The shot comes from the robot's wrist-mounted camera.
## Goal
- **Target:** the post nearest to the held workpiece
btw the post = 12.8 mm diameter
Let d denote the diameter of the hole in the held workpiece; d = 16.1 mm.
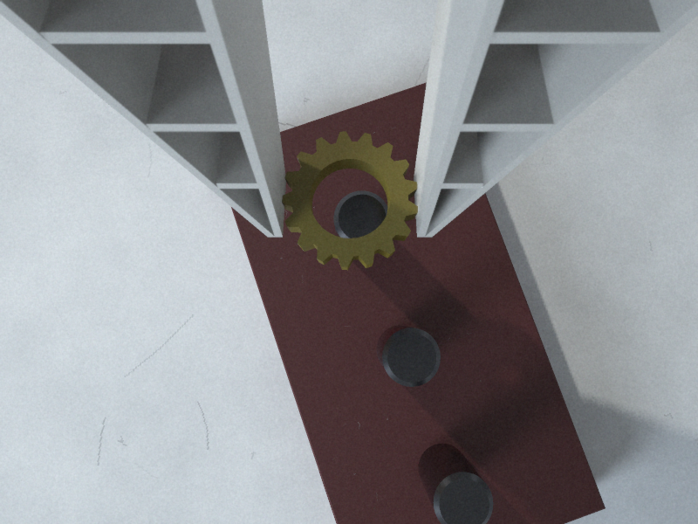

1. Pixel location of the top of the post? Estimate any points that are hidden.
[362, 217]
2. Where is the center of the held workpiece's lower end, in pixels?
[350, 205]
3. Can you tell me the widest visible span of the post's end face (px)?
48 px
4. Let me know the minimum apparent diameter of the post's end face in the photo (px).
47 px
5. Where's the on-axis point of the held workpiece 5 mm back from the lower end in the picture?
[350, 200]
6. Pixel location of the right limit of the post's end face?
[386, 217]
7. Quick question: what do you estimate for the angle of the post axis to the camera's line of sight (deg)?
10°
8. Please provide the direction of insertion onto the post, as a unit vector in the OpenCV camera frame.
[0.00, 0.10, 0.99]
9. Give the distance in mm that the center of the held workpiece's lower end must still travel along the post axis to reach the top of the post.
Hard to tell from nearly end-on: roughly 3 to 16 mm. A side view would settle it.
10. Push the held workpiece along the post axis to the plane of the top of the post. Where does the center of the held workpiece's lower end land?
[350, 210]
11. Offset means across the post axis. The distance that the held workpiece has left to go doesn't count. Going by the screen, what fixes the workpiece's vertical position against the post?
Bring it lower
